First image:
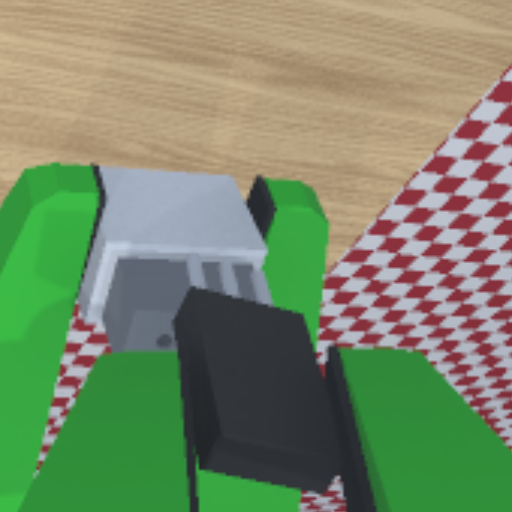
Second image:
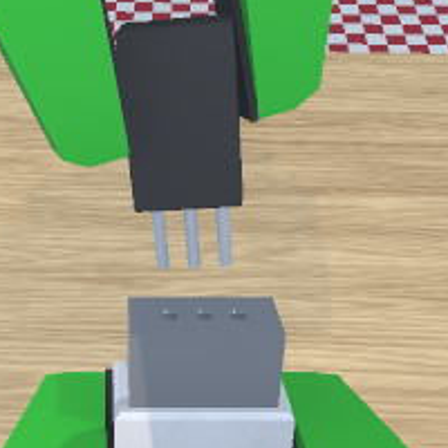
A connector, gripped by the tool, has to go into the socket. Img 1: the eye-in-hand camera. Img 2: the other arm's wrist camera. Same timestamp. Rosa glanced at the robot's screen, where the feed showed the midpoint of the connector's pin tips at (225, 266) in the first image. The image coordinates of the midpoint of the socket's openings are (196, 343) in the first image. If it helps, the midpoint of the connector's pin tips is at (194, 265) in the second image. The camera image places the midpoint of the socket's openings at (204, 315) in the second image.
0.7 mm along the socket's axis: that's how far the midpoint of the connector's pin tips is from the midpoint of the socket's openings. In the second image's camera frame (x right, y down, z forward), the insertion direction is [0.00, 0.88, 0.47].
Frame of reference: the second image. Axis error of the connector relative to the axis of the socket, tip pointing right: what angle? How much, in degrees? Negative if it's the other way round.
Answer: 7

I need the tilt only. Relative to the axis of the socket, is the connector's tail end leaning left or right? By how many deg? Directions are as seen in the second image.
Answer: left, 7°

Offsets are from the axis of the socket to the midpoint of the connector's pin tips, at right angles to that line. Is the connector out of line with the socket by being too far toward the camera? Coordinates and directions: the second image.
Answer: No

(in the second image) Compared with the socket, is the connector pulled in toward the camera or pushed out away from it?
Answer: Pushed out
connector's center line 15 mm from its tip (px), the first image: (250, 369)

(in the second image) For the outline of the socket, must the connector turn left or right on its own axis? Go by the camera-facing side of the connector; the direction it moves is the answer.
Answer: right

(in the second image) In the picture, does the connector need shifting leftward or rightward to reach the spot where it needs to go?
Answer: It needs shifting rightward.
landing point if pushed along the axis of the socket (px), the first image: (223, 262)
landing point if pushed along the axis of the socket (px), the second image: (194, 270)

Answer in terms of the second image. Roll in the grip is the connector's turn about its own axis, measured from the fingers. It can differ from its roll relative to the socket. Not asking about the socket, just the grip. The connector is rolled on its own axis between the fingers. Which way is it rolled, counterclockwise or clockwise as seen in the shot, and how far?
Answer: Clockwise, 22°

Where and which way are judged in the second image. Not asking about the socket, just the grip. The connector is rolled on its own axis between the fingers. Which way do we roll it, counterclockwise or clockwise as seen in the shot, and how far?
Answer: Counterclockwise, 22°
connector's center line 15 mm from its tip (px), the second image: (183, 136)

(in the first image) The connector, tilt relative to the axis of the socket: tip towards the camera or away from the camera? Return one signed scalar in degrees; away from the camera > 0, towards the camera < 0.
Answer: 3
